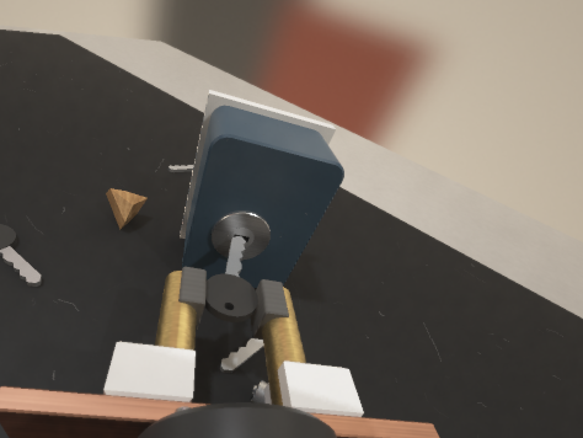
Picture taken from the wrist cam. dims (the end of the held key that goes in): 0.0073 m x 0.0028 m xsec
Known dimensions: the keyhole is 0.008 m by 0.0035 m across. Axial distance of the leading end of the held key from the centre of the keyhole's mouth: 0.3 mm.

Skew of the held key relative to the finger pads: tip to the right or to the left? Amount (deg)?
Right, 9 degrees
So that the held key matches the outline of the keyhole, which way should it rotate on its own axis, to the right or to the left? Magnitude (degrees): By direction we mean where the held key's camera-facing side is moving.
Right, 1 degree
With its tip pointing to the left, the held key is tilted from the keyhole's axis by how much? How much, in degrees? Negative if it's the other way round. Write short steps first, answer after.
Tip at [239, 238]
50 mm back along its center line: [227, 312]
If it were straight, that would be at [246, 316]
The difference has a component of 18.2 px to the left
At about 2.55 px/mm, that's 18.2 / 2.55 = 7.1 mm
Its tail end leans asin(7.1 / 50) = 8° that way, so its tip points to the right
Final answer: -8
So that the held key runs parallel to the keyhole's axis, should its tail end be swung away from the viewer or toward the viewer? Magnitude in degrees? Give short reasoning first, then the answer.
Tip at [239, 238]
50 mm back along its center line: [227, 312]
If it were straight, that would be at [246, 316]
The difference has a component of 4.2 px toward the viewer
At about 1.61 px/mm, that's 4.2 / 1.61 = 2.6 mm
Its tail end leans asin(2.6 / 50) = 3° that way, so its tip points away from the viewer
Final answer: Away, 3 degrees
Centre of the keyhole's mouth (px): [241, 238]
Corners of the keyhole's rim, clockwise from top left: [234, 234], [249, 237], [247, 242], [232, 239]
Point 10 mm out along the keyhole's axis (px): [242, 250]
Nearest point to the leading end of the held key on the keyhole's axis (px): [241, 238]
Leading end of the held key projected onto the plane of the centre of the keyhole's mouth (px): [239, 238]
